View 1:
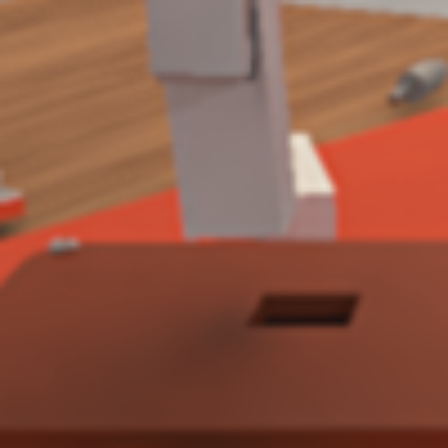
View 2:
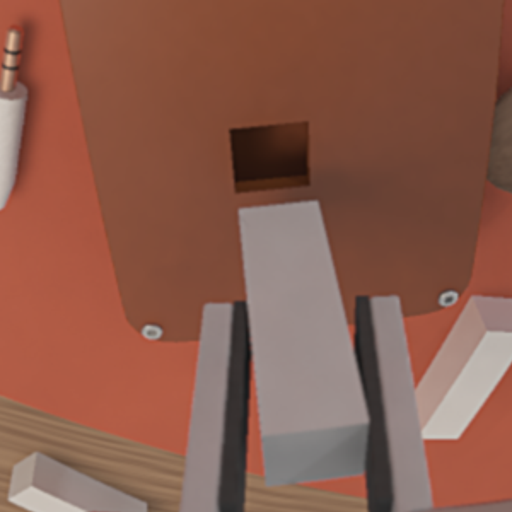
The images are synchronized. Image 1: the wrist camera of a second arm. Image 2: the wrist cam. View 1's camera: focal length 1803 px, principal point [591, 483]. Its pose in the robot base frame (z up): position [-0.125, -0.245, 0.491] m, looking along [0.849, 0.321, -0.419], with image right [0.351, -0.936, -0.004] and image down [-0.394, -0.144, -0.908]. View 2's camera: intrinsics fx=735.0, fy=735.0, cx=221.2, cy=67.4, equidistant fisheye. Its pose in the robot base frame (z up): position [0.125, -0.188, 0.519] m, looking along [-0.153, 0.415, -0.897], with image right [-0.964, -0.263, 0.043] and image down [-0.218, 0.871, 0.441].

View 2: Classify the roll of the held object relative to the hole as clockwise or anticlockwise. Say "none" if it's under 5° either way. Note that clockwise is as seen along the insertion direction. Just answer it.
none
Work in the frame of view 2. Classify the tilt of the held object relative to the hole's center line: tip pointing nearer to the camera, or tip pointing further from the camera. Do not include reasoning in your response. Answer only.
nearer
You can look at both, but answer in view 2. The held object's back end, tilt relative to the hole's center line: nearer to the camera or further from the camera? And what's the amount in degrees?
2° further
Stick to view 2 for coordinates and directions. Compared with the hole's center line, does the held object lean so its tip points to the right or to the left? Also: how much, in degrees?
0°
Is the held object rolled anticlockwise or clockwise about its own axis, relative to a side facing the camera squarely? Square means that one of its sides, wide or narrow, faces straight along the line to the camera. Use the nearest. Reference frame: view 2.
clockwise
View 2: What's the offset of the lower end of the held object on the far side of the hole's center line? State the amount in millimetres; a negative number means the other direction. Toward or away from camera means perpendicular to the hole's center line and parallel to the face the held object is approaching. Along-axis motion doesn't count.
+7.9
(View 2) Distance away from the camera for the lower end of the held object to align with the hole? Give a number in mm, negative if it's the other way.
-7.9
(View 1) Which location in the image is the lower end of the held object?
[243, 223]
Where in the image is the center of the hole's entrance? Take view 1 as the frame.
[305, 309]
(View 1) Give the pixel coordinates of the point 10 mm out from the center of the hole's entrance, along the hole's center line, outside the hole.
[300, 242]
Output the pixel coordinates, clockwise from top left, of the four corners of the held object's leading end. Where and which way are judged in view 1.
[204, 211], [298, 208], [283, 235], [184, 238]
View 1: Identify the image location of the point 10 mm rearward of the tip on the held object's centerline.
[234, 153]
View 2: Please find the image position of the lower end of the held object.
[279, 234]
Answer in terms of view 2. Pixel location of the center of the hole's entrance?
[270, 158]
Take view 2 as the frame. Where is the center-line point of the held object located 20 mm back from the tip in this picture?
[293, 316]
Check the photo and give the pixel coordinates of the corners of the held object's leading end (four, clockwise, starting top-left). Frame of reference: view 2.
[238, 209], [317, 200], [318, 258], [244, 266]
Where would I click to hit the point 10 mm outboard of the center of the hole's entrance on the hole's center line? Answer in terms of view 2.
[276, 189]
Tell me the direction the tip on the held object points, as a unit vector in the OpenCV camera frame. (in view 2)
[-0.04, -0.47, 0.88]
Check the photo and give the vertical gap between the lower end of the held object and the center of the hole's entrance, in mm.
12.8
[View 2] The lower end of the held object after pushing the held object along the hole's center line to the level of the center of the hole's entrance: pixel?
[272, 192]
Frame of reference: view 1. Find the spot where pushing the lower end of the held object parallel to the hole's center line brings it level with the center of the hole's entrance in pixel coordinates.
[250, 308]
